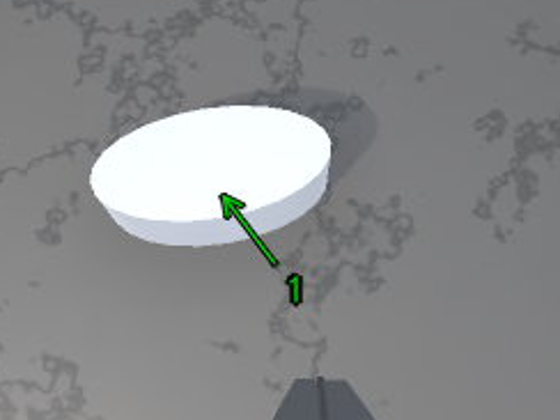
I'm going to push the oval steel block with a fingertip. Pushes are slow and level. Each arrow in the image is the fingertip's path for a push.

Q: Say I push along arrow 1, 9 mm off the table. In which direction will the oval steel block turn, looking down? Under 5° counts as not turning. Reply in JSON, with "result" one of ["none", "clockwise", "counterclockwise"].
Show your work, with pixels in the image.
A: The push goes from (274, 263) to (223, 196).
In the image, it goes mostly up.
The center of mass is at (216, 178). Projected to the push's height, it's at (218, 186).
The push's line passes through the center of mass.
Pushing up, through the center of mass, slides it with almost no turn.
Answer: {"result": "none"}
